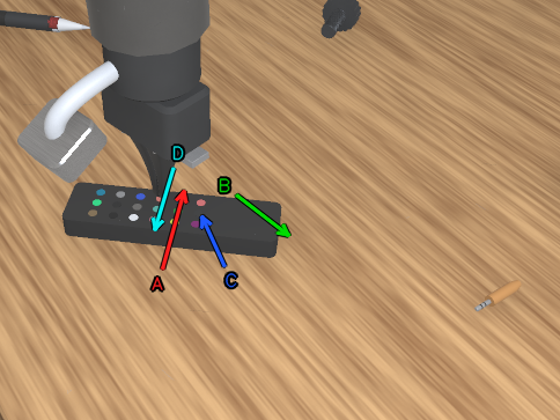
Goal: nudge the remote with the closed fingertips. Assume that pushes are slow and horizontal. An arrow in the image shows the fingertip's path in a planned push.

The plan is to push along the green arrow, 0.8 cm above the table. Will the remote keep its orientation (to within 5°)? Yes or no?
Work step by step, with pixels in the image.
The push goes from (237, 195) to (288, 234).
In the image, it goes mostly right.
The center of mass is at (173, 218).
The push's line passes above the center of mass.
Pushing right, above the center of mass, turns it clockwise.
Answer: No
